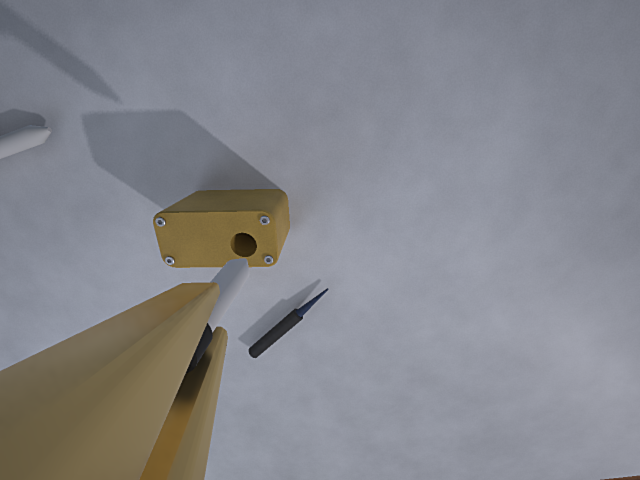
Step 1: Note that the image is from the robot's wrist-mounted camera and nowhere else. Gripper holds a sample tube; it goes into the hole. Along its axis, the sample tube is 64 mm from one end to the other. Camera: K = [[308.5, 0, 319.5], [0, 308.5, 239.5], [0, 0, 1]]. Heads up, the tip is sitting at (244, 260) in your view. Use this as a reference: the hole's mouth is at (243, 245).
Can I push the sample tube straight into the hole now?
No. Tilt the sample tube's rear end 3 deg right, pivoting on its tip. Shift the sample tube 6.7 mm left and 1.5 mm down in the image. Then slide it straight in.
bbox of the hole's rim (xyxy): [230, 232, 256, 257]
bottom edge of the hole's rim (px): (244, 257)
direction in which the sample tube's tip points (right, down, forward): [0.10, -0.37, 0.92]
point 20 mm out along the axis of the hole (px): (232, 261)
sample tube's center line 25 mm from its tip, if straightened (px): (228, 287)
